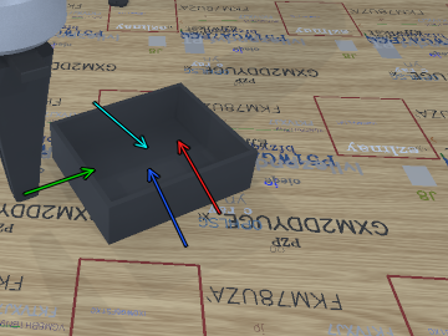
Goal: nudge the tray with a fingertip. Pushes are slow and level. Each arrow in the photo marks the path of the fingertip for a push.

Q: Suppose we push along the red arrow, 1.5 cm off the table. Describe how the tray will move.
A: It slides, and turns counterclockwise by about 30° (seen from above).

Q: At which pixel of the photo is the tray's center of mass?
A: (148, 160)

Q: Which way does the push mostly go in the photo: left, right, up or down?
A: up
